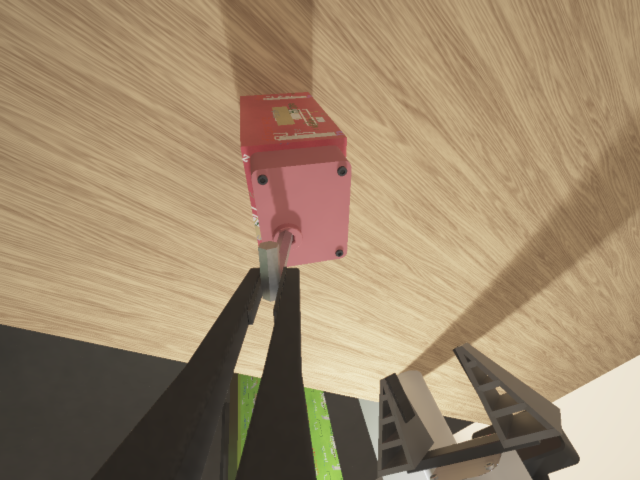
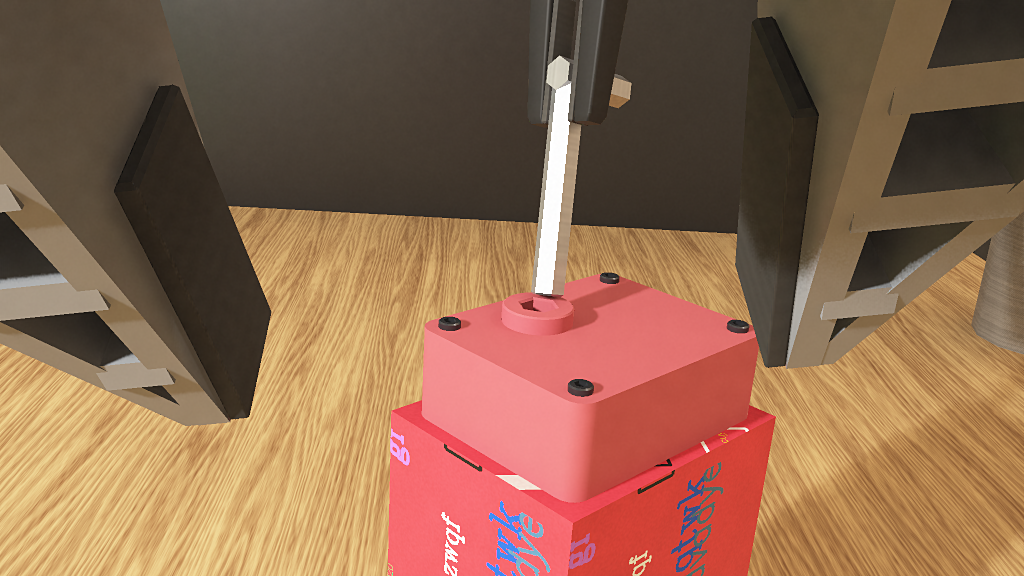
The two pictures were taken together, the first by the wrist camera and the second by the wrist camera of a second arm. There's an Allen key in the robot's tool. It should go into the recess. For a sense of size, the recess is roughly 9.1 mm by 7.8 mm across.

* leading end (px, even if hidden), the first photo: x=286, y=236
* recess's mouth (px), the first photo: x=288, y=239
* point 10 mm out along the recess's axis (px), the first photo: x=290, y=250
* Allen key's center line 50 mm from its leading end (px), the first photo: x=272, y=282
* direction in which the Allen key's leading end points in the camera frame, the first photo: [0.00, -0.38, 0.92]
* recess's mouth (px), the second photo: x=538, y=304
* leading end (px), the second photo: x=547, y=295
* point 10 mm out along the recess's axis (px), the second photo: x=541, y=265
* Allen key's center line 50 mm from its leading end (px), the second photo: x=568, y=90
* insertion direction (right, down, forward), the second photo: [-0.07, 0.93, 0.35]
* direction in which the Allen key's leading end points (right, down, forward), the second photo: [-0.10, 0.99, 0.03]
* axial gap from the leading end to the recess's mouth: 1 mm
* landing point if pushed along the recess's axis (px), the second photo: x=546, y=300
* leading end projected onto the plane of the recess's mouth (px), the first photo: x=285, y=234
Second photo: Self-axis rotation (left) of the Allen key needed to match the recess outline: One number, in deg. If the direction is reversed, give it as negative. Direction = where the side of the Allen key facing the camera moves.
-2
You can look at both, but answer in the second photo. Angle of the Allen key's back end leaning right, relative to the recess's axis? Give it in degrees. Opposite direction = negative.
1
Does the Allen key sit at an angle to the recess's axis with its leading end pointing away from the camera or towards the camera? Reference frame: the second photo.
towards
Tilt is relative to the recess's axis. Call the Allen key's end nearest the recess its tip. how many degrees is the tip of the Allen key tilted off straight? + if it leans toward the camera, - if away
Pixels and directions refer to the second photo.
+19°
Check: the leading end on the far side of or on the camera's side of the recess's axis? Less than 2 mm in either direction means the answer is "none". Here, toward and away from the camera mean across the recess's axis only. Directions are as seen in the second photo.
far side
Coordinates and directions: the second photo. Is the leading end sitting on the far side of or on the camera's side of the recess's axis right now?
far side
